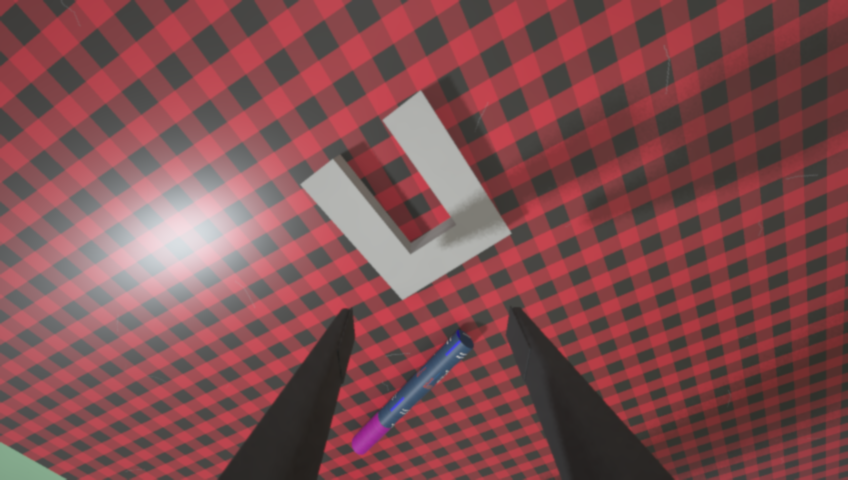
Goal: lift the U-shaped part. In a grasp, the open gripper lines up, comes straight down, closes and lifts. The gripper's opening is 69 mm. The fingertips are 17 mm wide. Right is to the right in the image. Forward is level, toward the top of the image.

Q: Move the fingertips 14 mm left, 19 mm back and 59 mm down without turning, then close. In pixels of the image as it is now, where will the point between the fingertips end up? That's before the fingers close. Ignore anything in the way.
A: [406, 286]

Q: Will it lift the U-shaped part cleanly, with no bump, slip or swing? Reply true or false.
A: false

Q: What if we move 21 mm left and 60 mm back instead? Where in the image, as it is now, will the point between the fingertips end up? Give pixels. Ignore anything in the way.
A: [391, 414]

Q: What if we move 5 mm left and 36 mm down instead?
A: [420, 279]
